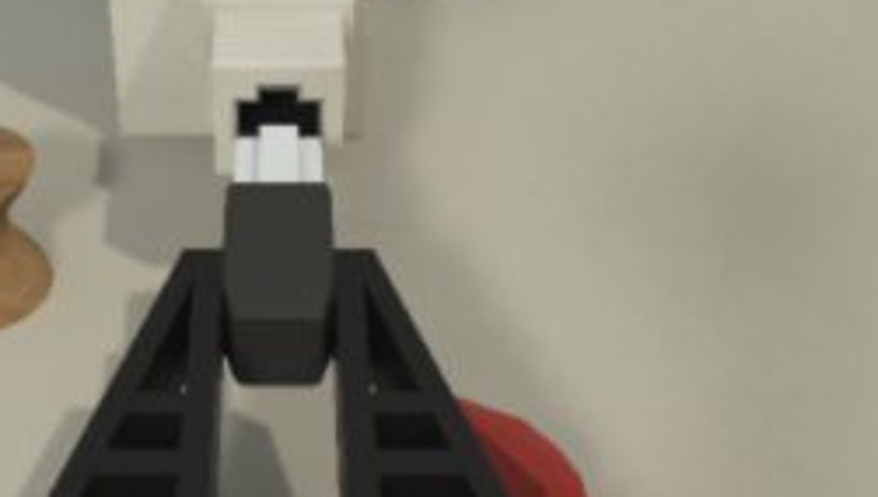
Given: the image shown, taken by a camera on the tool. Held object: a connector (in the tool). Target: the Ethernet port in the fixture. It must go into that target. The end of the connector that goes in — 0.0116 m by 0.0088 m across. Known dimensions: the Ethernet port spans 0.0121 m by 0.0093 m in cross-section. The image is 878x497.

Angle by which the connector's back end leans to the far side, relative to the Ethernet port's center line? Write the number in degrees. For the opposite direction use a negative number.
0
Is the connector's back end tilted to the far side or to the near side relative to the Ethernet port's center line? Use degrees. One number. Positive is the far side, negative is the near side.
0
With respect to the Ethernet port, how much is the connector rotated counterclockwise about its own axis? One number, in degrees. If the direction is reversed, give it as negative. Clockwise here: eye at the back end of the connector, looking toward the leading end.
0
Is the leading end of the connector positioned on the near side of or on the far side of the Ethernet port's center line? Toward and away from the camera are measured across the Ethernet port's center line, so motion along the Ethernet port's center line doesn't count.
near side
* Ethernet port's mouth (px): (278, 121)
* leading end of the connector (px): (278, 157)
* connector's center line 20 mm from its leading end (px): (278, 246)
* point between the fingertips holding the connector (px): (278, 286)
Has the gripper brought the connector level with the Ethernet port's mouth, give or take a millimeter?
no
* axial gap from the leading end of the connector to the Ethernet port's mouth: 11.5 mm
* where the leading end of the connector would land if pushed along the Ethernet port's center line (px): (278, 113)
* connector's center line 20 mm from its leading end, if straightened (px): (279, 246)
